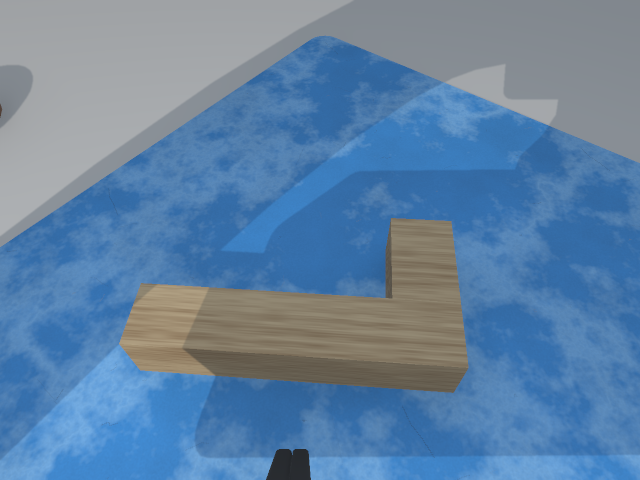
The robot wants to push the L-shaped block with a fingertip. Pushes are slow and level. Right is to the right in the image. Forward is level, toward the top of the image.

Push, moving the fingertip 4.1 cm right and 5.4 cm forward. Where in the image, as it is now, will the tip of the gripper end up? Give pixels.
[407, 309]

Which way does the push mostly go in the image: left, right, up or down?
up

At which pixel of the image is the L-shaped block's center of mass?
[328, 320]

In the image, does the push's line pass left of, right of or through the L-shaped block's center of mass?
Right of it

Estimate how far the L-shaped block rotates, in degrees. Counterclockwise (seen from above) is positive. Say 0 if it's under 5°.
23
